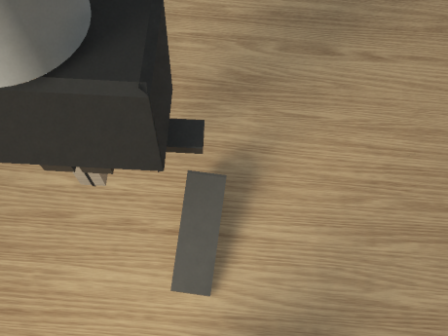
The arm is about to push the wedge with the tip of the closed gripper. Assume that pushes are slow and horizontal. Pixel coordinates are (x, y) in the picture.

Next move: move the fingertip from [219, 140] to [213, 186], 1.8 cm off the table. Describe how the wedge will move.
It slides along with almost no turn.
